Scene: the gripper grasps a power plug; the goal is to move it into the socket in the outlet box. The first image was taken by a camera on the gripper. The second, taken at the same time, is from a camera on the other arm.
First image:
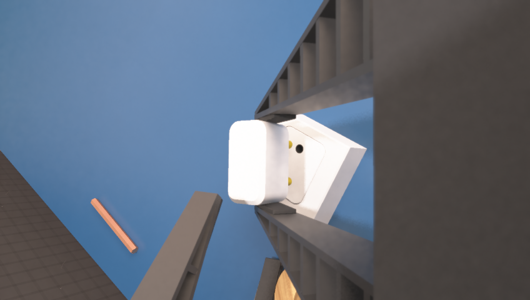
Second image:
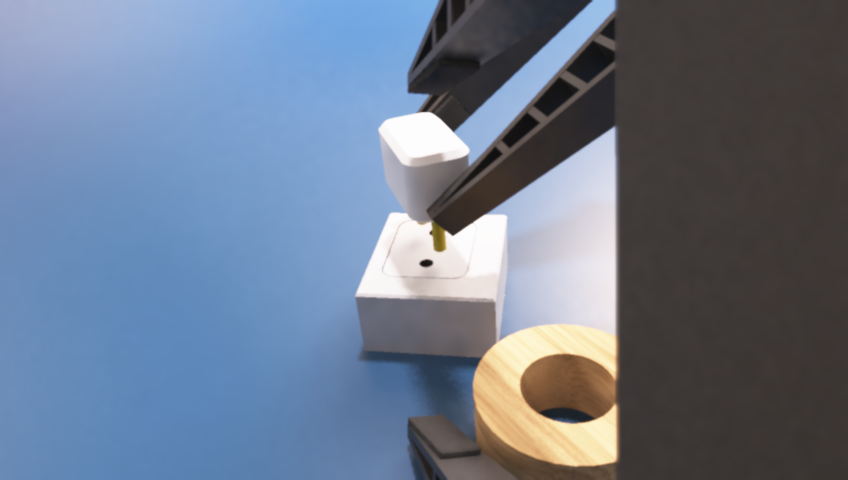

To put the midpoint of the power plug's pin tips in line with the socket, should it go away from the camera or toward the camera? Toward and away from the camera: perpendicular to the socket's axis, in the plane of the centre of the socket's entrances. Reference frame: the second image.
toward

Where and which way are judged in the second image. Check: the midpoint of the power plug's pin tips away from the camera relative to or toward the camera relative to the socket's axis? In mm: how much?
away, 1.1 mm

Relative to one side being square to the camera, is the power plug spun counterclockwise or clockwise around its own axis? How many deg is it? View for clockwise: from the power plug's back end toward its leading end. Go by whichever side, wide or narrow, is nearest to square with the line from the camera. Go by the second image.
counterclockwise, 15°

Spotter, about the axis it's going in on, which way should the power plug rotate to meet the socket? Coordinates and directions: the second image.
Clockwise

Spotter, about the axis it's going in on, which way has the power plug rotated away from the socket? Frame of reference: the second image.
Counterclockwise

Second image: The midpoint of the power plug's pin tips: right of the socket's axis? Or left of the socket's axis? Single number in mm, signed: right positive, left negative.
+0.4

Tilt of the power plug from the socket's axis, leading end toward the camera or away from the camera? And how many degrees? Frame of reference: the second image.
0°

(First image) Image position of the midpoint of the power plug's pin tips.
(289, 163)

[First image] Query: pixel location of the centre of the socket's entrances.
(291, 164)

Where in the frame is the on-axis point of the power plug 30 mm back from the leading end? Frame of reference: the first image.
(253, 162)

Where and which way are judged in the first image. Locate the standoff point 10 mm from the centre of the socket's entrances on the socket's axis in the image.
(281, 164)

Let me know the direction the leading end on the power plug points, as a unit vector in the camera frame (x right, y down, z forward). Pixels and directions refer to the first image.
[0.58, 0.04, 0.81]

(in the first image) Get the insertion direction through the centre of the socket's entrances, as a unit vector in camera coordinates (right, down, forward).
[0.58, 0.03, 0.82]

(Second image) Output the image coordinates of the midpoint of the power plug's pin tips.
(431, 235)

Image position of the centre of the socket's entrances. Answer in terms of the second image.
(431, 247)

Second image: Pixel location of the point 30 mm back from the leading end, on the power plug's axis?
(423, 155)

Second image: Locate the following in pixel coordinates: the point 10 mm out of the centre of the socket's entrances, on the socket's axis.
(428, 222)

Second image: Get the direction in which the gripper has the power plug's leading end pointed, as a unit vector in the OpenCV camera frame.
[0.09, 0.85, 0.52]

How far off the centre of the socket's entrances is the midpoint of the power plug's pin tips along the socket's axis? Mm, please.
3.9 mm

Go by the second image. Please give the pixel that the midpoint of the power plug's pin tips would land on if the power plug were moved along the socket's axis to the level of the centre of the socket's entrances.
(432, 245)

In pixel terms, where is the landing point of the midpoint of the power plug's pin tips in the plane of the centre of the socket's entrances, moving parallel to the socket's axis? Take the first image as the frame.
(293, 163)

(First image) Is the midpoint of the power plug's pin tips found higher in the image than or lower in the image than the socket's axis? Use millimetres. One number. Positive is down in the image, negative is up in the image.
-1.0

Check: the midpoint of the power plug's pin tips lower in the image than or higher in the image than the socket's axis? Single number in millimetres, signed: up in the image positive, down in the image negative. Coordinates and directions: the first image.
+1.0
